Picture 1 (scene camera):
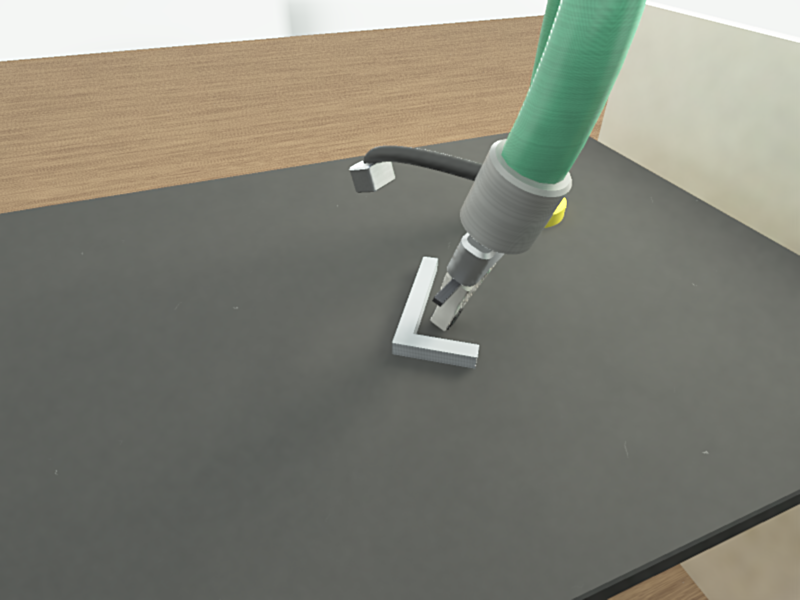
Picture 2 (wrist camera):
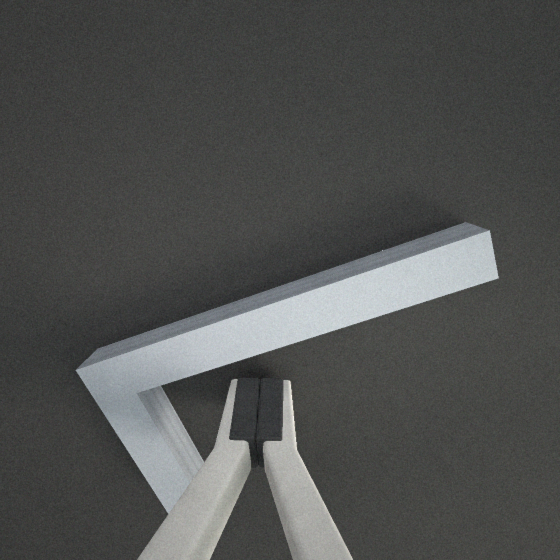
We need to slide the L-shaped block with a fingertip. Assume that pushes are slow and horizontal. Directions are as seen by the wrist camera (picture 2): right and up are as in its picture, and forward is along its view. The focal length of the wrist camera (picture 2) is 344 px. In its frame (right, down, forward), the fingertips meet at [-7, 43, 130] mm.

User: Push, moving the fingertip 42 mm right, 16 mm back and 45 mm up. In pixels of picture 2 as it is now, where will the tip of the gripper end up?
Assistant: [386, 273]

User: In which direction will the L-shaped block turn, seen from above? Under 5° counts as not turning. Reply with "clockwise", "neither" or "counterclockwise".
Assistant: counterclockwise
